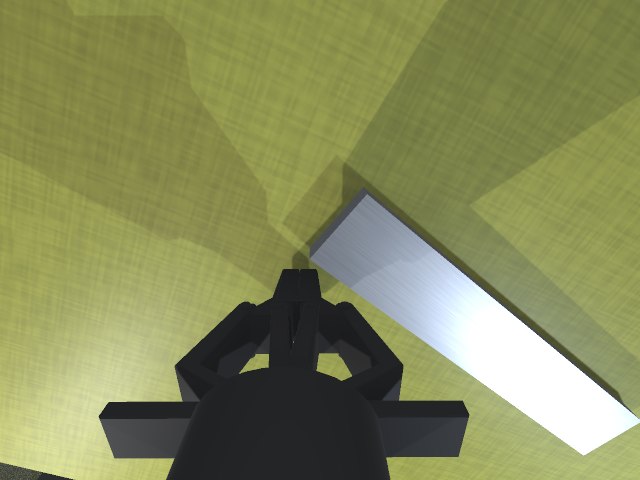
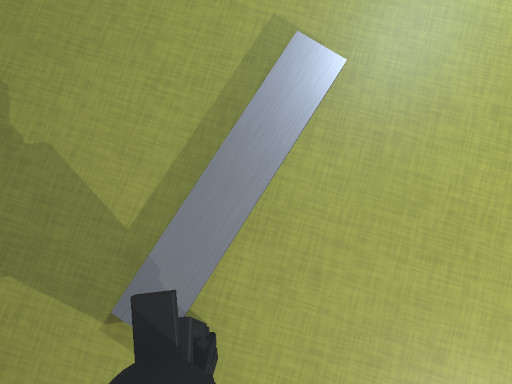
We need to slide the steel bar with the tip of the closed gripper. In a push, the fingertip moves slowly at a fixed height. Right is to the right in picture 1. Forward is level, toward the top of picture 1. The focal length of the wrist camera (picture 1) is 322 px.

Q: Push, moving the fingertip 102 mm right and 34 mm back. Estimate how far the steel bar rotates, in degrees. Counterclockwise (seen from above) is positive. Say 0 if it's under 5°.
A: -17
